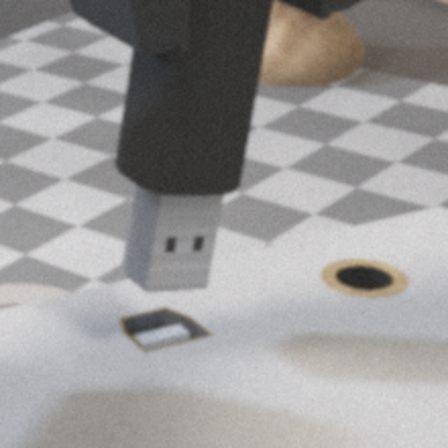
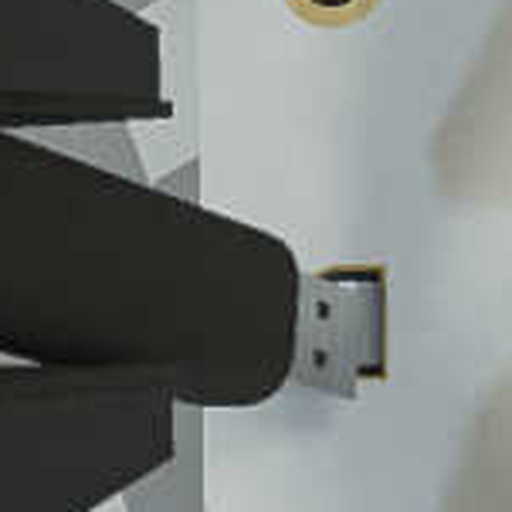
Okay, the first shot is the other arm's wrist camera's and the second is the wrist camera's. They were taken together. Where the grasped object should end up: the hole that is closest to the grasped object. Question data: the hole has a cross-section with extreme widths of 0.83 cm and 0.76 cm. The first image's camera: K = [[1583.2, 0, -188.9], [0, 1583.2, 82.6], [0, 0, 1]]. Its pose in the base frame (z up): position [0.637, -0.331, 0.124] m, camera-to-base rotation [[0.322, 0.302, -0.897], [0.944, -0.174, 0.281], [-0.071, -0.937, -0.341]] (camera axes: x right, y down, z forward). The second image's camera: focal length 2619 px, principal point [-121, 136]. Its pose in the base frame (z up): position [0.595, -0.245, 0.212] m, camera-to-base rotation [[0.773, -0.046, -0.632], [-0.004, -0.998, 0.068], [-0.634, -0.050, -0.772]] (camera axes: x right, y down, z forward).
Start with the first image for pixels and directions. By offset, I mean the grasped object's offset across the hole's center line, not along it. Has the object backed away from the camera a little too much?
No

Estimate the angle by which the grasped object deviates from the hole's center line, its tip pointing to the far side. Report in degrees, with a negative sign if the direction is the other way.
-5

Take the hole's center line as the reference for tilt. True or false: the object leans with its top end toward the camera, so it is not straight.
False

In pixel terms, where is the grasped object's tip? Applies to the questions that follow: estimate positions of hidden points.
[159, 278]

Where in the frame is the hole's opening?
[160, 328]

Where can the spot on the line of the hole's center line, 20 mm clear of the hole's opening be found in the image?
[161, 171]

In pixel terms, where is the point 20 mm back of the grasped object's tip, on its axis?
[187, 110]

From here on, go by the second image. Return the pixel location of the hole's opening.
[339, 323]

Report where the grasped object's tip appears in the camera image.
[317, 347]

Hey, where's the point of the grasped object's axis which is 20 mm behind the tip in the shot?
[171, 300]

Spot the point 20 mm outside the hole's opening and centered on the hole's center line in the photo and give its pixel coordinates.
[201, 324]

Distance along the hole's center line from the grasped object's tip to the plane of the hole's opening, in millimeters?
8 mm

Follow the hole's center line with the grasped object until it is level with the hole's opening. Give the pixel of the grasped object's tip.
[370, 346]

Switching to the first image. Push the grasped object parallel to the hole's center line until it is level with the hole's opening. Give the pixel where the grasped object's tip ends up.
[158, 341]

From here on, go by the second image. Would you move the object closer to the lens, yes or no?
No

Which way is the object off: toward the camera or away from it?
Toward the camera, 3 mm.
